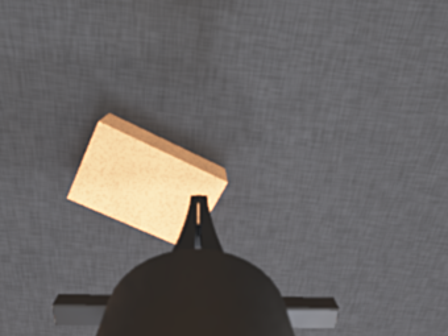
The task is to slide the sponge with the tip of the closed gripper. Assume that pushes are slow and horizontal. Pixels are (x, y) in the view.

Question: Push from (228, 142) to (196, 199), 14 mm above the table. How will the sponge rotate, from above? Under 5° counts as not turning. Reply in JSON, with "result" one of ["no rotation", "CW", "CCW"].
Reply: {"result": "CW"}
